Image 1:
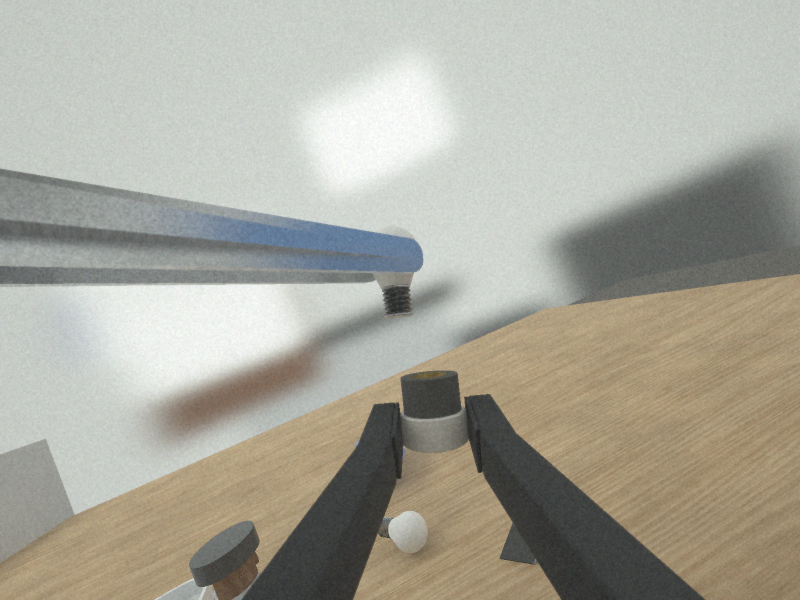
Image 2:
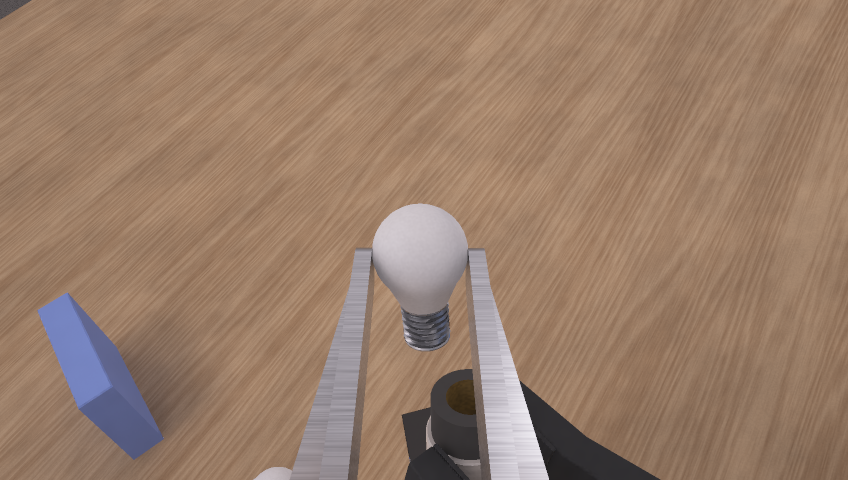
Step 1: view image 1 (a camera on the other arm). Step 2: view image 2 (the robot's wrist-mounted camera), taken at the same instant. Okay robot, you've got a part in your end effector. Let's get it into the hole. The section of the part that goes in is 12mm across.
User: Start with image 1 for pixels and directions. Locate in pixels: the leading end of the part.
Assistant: [399, 316]
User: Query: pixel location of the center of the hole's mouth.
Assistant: [428, 375]
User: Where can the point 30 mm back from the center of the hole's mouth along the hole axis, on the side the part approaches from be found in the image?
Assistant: [420, 295]
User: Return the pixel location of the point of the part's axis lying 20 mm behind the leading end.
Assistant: [393, 267]
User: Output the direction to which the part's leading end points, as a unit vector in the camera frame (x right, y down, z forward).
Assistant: [0.11, 0.99, -0.11]
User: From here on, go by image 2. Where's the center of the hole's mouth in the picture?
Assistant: [469, 396]
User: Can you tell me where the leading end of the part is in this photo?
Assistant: [427, 337]
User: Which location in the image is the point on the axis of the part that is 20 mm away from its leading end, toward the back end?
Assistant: [421, 272]
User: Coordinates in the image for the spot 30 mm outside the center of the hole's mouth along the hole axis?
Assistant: [470, 311]
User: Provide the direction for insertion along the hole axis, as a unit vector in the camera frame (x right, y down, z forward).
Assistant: [0.02, 0.84, 0.55]
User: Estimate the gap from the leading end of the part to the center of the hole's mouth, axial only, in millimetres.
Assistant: 23.2
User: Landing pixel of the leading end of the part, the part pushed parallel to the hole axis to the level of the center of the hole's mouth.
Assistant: [429, 402]
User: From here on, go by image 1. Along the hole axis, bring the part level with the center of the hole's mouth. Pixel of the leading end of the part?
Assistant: [405, 374]
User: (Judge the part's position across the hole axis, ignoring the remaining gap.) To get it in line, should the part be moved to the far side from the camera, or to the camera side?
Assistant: To the camera side, 6.5 mm.
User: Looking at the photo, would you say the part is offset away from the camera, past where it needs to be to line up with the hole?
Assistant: Yes
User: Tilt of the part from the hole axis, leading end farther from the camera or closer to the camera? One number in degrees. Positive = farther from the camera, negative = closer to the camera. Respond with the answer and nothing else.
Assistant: -3
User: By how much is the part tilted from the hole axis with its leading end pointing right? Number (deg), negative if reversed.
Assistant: 1
